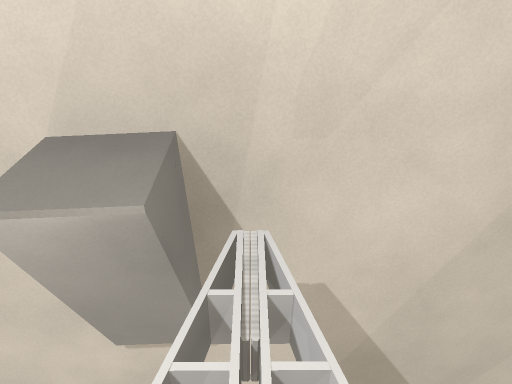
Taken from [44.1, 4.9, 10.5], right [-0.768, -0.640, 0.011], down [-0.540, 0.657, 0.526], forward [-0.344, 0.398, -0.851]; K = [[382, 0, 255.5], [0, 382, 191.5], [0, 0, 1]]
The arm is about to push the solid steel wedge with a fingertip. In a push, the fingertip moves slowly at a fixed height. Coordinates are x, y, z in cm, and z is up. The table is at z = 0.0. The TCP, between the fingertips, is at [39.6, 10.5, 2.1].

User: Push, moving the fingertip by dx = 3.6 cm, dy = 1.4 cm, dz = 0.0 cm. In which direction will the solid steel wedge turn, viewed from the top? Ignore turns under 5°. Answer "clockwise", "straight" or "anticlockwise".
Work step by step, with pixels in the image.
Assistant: The push goes from [250, 250] to [113, 216].
In the image, it goes mostly left.
The center of mass is at [122, 249]. Projected to the push's height, it's at [115, 266].
The push's line passes above the center of mass.
Pushing left, above the center of mass, turns it counterclockwise.
Answer: anticlockwise

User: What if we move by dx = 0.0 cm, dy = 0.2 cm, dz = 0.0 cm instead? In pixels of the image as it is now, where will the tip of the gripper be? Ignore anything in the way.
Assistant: [245, 254]
